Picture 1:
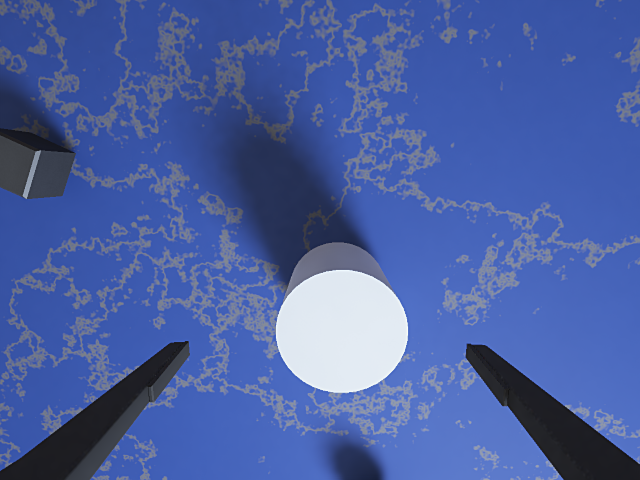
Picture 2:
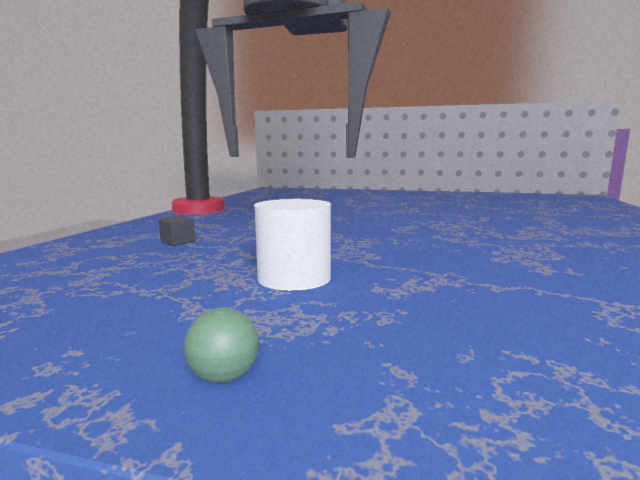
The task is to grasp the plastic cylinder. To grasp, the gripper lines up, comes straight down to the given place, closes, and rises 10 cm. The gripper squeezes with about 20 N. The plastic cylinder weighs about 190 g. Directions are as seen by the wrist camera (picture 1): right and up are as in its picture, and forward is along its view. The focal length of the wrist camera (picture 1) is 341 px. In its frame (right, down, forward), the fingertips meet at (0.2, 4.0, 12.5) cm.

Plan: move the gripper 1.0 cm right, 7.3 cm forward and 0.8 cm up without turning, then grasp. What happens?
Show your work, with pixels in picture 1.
Open fingertips: (255, 294) and (429, 295)
Their height above the table: 3.0 cm
Way in: clear.
The fingers overlap it by 3.5 cm from their tips.
Width at the pads: 6.2 cm
Once gripped, the pads press on it about 10° from head-on.
Weight: about 190 g
Center of mass: (339, 307), 0.7 cm horizontally from the middle of where it's gripped
The pads can hold that.
Answer: It's held firmly, and lifts cleanly.

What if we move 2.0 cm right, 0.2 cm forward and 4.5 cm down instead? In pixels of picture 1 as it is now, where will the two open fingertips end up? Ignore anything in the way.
(245, 467) and (518, 471)

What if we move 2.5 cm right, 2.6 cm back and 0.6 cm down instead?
(241, 398) and (592, 401)

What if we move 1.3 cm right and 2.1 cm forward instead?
(237, 332) and (474, 334)
